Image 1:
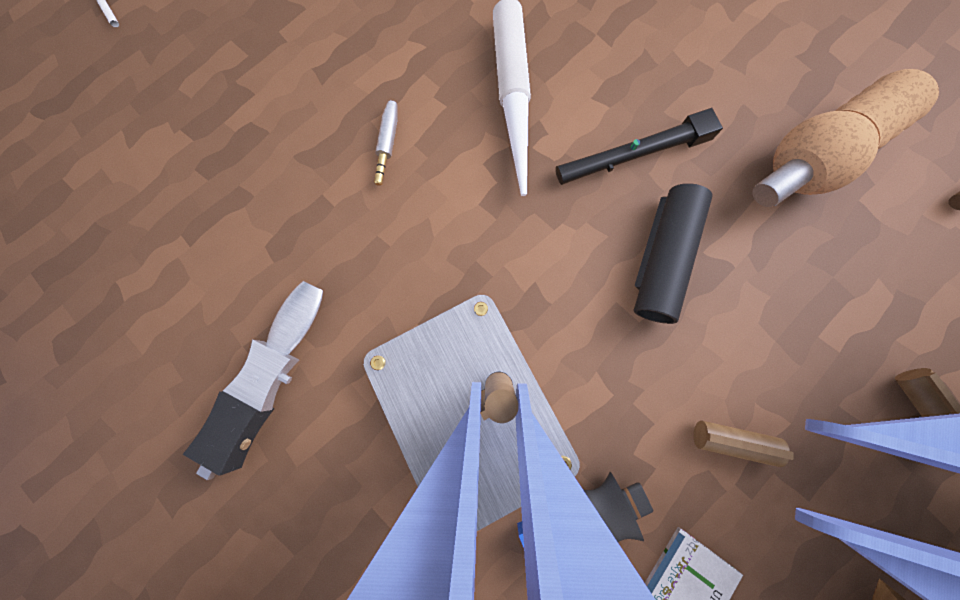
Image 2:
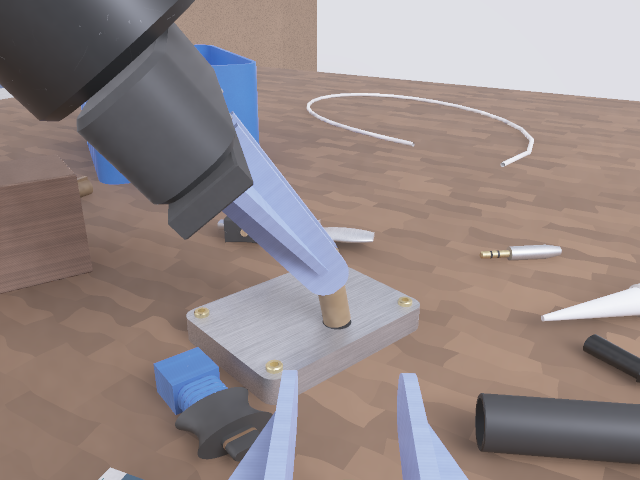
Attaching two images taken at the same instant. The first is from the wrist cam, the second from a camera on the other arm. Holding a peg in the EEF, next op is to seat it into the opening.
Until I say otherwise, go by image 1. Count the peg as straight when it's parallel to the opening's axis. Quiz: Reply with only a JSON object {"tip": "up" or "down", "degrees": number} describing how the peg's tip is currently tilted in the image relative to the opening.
{"tip": "up", "degrees": 11}
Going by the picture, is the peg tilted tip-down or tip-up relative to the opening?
tip-up
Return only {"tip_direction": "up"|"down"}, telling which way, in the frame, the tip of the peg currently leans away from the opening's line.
{"tip_direction": "up"}
